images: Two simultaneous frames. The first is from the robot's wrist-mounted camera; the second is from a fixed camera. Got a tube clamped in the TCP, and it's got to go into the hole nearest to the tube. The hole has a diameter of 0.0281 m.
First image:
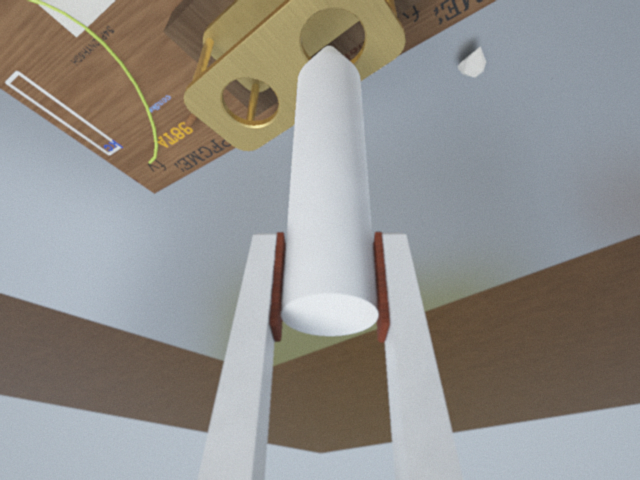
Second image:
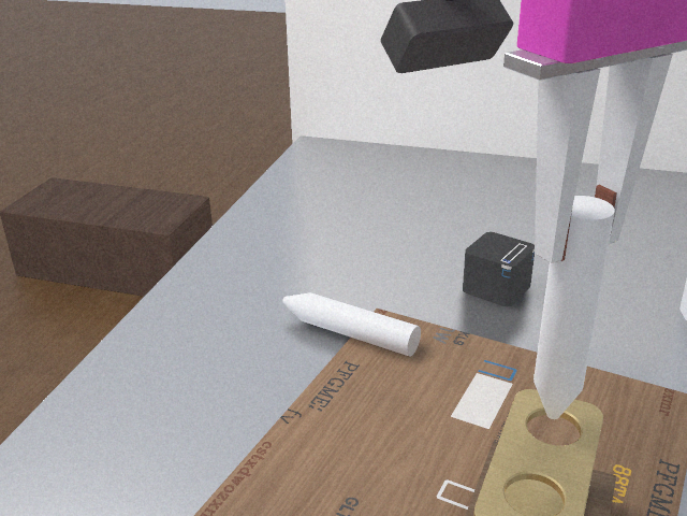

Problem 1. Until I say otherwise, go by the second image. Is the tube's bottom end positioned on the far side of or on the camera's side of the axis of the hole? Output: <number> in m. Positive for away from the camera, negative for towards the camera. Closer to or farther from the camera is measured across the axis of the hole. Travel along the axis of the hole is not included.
-0.001
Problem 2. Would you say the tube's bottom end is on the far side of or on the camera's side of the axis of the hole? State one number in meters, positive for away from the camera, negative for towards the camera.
-0.001
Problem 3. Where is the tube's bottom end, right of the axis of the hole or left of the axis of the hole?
Left
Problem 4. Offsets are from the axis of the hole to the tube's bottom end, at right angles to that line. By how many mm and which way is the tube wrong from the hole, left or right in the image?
1 mm left
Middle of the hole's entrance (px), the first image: (333, 42)
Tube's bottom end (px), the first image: (329, 52)
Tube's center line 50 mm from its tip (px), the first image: (329, 131)
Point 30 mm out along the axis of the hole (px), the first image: (333, 84)
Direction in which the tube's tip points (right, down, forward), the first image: [0.01, -0.81, 0.58]
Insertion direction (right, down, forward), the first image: [0.01, -0.81, 0.58]
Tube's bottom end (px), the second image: (553, 415)
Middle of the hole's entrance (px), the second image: (553, 425)
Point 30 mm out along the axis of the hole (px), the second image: (561, 381)
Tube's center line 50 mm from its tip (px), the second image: (565, 337)
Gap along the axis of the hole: 0.008 m
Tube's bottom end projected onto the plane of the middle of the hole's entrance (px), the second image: (551, 427)
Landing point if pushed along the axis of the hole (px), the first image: (329, 42)
